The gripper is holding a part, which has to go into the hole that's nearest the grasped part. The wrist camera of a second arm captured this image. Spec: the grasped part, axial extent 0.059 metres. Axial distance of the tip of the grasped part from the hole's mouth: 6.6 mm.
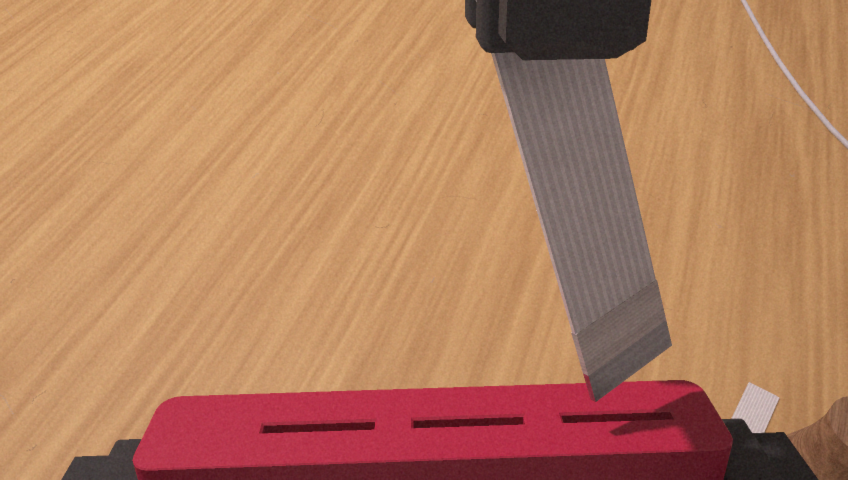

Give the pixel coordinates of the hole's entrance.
(617, 415)
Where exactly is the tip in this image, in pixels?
(632, 371)
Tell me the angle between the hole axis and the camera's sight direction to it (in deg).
50.0
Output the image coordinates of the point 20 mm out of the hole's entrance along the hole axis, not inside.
(636, 285)
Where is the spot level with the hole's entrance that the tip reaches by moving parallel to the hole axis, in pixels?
(626, 411)
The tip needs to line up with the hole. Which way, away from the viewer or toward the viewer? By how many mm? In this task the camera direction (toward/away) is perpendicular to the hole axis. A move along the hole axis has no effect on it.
1.2 mm toward
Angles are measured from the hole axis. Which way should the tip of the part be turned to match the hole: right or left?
Left
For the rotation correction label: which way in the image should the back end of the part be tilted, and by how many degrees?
Right, 18.4°
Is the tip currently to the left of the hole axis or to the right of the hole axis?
Right
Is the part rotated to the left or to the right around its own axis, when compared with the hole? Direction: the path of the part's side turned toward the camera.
Right
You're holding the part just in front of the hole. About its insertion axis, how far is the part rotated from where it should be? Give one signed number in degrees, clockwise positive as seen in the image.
-30.3°
